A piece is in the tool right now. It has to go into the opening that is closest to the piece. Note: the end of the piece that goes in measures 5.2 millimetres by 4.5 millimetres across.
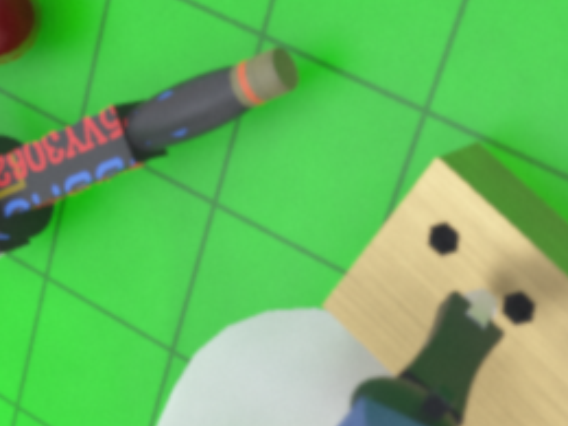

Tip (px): (480, 304)
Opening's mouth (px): (518, 308)
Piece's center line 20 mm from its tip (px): (443, 370)
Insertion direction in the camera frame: [0.42, -0.23, 0.88]
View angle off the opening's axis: 24.8°
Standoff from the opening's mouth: 4.5 mm
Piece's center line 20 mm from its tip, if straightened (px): (423, 349)
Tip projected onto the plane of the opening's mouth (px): (491, 295)
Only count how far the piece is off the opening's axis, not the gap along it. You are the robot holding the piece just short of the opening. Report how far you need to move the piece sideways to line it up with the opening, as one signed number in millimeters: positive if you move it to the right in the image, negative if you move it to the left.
+4.0 mm
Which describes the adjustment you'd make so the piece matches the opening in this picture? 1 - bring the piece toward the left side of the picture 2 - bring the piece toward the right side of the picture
2
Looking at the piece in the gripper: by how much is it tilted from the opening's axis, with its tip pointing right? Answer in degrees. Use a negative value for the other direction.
-7.4
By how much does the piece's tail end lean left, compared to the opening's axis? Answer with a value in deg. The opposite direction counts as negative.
-7.4
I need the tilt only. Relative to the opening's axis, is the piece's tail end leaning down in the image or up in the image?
Down
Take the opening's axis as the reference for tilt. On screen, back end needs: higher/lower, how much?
Higher, 6.8°
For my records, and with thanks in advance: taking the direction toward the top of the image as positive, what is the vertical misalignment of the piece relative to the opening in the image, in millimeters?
+1.4 mm
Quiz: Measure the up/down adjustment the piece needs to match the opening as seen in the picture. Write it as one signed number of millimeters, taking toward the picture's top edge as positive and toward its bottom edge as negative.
-1.4 mm
